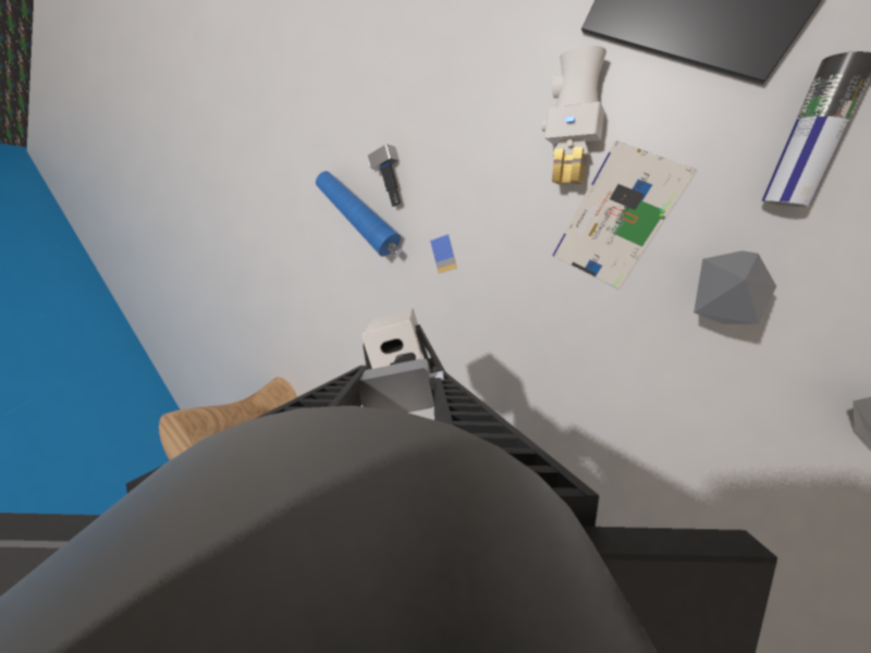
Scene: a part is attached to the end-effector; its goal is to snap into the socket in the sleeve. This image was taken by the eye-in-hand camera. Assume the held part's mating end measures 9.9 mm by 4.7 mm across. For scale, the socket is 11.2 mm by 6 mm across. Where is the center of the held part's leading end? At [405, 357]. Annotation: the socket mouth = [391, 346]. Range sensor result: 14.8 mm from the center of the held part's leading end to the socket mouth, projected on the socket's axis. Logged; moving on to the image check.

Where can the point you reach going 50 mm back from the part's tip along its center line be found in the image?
[395, 394]

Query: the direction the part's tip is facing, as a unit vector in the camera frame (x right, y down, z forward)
[0.02, -0.16, 0.99]

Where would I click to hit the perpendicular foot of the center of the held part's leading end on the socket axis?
[389, 353]

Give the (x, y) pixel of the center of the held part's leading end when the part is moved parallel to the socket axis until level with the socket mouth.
[407, 350]

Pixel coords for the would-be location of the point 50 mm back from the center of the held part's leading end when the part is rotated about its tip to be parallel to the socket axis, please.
[399, 397]

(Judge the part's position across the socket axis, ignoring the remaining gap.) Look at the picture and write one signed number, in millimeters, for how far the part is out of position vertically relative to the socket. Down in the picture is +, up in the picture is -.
+2.0 mm

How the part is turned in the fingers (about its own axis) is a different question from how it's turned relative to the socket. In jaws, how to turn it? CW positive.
+14°

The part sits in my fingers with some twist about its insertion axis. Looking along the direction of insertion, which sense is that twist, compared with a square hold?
Counterclockwise

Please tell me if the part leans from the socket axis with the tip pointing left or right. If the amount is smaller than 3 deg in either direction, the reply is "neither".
neither

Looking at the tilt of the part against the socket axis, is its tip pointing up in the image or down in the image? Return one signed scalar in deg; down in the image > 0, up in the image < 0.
1
